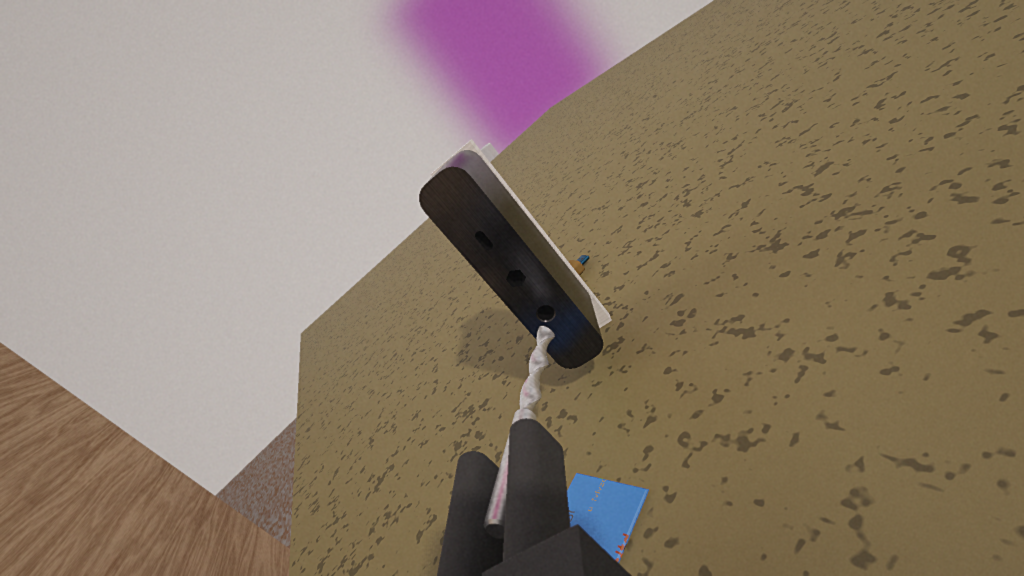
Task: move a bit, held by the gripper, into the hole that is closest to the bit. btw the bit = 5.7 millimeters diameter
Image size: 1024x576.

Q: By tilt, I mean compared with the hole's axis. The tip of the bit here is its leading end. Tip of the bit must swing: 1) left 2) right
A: 1
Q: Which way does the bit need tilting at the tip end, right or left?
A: Left
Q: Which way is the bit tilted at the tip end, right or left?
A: Right
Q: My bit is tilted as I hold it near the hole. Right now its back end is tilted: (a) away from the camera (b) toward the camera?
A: a
